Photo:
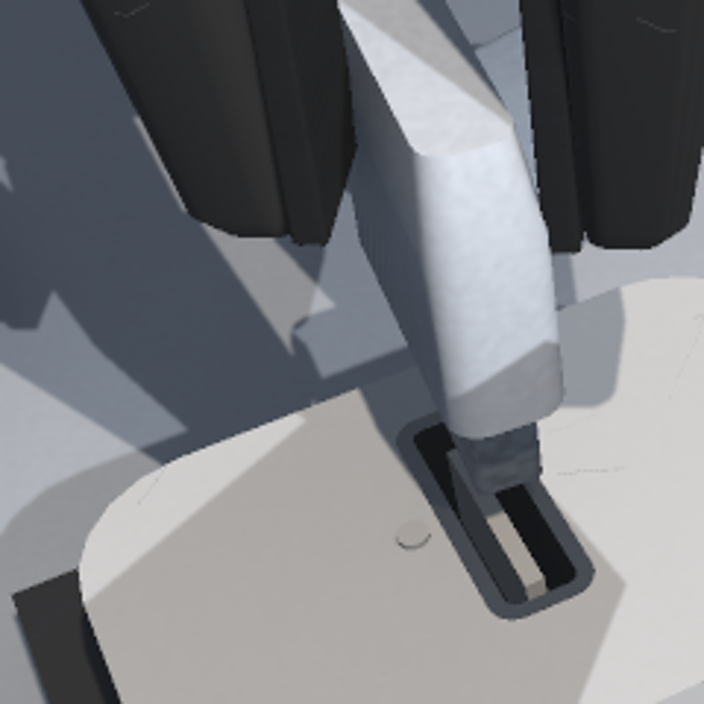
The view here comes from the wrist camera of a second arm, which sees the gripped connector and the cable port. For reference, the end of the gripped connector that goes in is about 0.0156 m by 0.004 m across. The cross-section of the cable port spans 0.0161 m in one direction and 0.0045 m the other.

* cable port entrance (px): (492, 504)
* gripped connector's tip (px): (469, 400)
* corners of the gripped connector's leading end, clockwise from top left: (399, 328), (460, 309), (545, 478), (480, 500)
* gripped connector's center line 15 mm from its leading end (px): (444, 218)
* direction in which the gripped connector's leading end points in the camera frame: [0.00, 0.76, 0.66]
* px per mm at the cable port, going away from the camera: 12.2
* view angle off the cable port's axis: 43°
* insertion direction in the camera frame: [0.05, 0.77, 0.63]
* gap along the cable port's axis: 3.6 mm
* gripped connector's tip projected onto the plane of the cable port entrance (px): (478, 442)
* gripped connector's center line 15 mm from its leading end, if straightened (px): (433, 213)
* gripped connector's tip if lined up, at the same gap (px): (484, 462)
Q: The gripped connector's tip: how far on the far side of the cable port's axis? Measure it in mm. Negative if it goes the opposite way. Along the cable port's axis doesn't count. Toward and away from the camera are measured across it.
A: +5.4
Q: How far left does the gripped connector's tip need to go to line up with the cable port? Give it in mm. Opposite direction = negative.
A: -0.1
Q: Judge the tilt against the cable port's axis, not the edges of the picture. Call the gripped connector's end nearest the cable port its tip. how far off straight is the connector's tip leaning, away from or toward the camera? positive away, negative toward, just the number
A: +2°
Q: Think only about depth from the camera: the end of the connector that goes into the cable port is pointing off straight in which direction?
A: Away from the camera
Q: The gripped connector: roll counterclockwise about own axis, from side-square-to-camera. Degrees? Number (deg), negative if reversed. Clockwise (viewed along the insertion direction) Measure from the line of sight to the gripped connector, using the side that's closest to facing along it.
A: +13
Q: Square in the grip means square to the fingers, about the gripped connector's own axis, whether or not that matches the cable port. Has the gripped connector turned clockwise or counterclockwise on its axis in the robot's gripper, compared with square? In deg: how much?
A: 28° counterclockwise
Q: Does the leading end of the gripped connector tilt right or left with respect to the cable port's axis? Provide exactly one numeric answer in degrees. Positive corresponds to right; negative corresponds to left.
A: -2
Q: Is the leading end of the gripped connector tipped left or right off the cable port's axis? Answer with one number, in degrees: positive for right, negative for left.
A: -2
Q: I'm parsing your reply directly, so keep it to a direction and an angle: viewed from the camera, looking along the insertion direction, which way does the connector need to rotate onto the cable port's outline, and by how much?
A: counterclockwise 4°
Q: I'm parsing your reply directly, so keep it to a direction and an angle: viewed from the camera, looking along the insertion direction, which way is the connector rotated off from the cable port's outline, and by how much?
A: clockwise 4°
